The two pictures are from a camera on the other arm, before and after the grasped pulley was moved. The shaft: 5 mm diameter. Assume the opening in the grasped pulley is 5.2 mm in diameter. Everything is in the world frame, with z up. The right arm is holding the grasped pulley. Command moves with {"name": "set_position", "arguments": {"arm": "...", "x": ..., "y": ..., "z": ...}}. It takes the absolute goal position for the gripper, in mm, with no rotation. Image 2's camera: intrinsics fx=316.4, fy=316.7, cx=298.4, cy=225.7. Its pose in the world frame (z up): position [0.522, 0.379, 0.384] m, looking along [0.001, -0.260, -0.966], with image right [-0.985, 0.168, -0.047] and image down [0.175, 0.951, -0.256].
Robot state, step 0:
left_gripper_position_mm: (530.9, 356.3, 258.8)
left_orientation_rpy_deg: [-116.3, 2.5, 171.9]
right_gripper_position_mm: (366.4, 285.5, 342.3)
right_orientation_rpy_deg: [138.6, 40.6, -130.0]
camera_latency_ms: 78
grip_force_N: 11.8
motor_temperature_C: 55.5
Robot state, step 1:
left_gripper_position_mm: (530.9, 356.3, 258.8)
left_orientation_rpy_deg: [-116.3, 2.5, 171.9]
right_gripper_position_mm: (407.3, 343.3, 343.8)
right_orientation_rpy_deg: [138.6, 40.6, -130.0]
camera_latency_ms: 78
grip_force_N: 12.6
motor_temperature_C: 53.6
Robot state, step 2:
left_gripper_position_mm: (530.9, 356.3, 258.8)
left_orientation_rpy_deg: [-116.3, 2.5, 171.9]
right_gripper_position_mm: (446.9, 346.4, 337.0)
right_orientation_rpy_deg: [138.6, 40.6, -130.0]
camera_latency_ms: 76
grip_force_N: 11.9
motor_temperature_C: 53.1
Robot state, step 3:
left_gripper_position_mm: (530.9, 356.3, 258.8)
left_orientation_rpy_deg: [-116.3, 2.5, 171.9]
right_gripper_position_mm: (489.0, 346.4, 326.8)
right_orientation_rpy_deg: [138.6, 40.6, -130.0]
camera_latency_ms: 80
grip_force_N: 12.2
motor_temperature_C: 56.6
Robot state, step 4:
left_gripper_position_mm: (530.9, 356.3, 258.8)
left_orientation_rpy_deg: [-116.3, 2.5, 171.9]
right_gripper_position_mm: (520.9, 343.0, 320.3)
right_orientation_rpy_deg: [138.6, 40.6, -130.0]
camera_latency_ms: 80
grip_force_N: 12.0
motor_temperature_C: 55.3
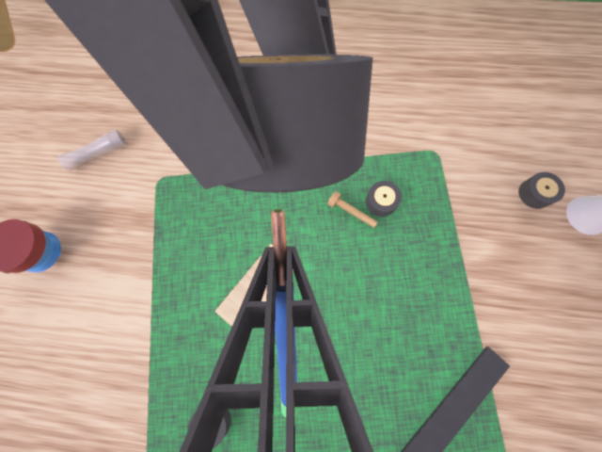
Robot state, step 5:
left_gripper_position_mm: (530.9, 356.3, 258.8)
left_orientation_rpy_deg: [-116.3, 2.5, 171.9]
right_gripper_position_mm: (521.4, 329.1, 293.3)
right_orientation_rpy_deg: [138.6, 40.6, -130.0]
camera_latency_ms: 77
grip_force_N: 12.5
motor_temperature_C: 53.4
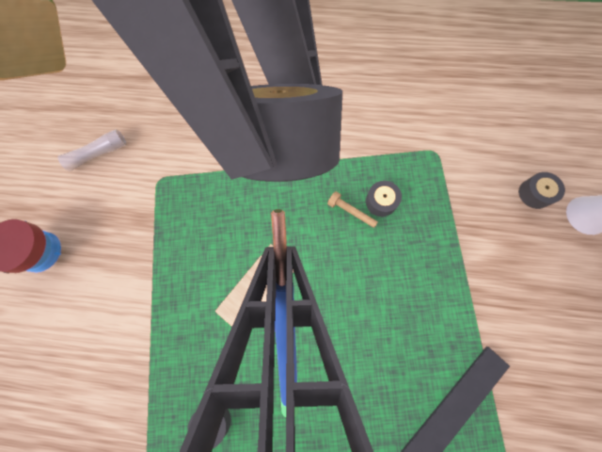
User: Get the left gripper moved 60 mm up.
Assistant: {"name": "set_position", "arguments": {"arm": "left", "x": 530.9, "y": 356.3, "z": 318.8}}
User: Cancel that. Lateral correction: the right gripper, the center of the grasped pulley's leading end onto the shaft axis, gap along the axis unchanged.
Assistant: {"name": "set_position", "arguments": {"arm": "right", "x": 523.9, "y": 329.2, "z": 293.9}}
